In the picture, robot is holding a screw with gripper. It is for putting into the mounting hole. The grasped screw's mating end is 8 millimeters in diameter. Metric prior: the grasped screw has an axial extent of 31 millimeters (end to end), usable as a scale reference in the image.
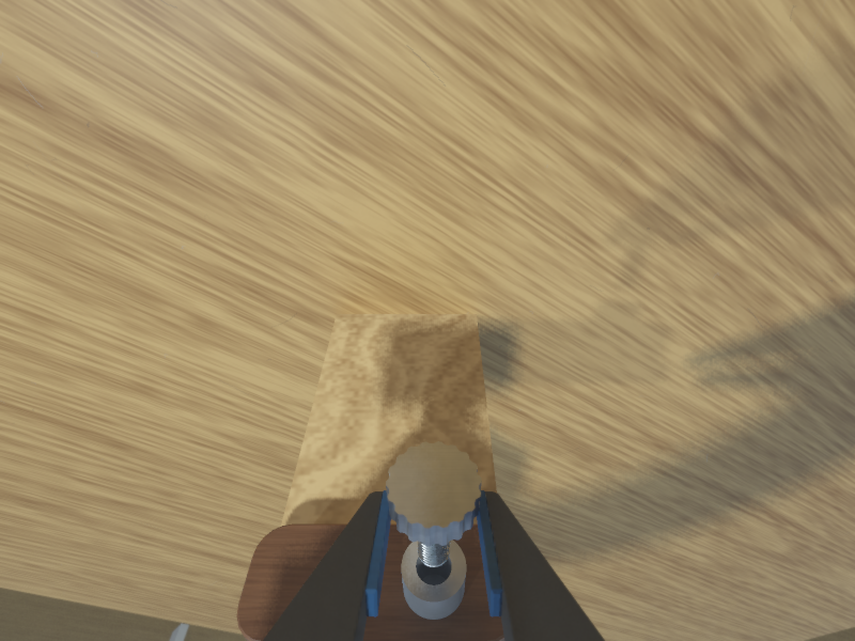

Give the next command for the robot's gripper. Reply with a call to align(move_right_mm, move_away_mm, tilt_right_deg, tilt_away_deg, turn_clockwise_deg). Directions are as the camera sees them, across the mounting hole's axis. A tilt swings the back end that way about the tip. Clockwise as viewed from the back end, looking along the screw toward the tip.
align(0.0, 0.0, 0, 0, 0)
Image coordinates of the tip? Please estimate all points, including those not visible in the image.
(433, 551)
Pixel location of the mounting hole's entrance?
(433, 565)
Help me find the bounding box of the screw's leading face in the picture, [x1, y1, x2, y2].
[418, 535, 449, 567]
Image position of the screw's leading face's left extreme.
(418, 551)
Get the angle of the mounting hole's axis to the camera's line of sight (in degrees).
22 degrees
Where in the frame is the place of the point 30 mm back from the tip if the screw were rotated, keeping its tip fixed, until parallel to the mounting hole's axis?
(433, 484)
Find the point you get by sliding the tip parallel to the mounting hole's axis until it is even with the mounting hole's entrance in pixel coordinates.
(433, 565)
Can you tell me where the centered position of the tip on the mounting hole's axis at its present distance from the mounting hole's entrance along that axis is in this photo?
(433, 551)
